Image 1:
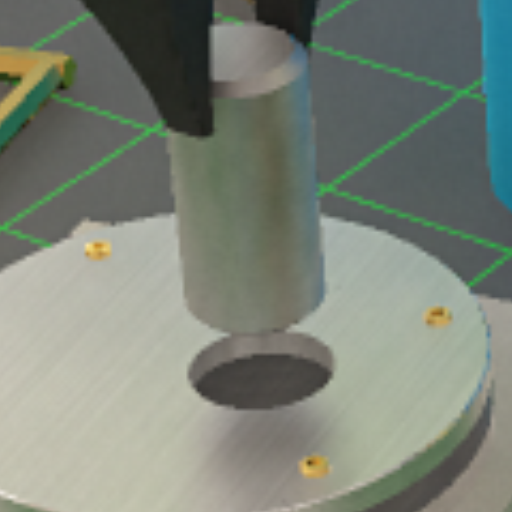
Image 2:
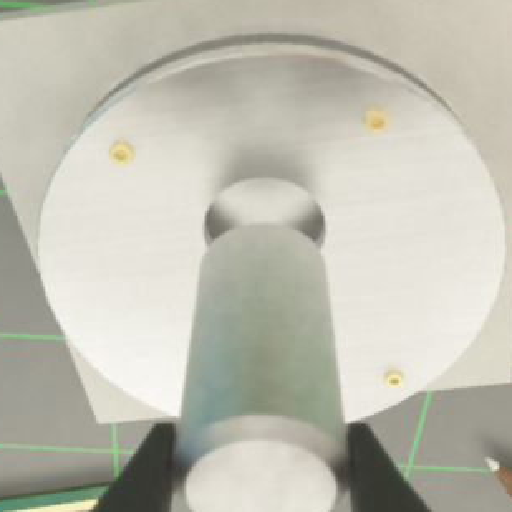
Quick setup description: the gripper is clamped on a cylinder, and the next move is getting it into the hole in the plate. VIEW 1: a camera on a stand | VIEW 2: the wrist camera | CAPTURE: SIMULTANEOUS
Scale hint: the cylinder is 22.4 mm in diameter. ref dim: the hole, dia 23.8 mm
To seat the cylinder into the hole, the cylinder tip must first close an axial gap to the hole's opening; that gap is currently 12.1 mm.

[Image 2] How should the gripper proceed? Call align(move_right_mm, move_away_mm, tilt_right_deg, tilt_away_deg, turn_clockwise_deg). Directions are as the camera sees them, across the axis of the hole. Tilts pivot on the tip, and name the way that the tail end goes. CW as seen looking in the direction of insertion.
align(0.2, 0.0, 0, 0, 0)
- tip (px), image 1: x=256, y=304
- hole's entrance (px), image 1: x=261, y=368
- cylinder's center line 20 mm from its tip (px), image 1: x=246, y=195
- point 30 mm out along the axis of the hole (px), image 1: x=246, y=207
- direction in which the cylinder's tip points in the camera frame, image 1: [0.07, 0.84, 0.53]
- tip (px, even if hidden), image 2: x=263, y=269
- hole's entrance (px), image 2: x=264, y=231
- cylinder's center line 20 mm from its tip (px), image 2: x=262, y=346
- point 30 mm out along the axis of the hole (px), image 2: x=263, y=338
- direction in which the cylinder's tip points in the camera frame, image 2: [0.00, -0.52, 0.86]
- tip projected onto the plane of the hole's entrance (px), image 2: x=263, y=231
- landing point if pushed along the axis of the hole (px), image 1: x=262, y=368
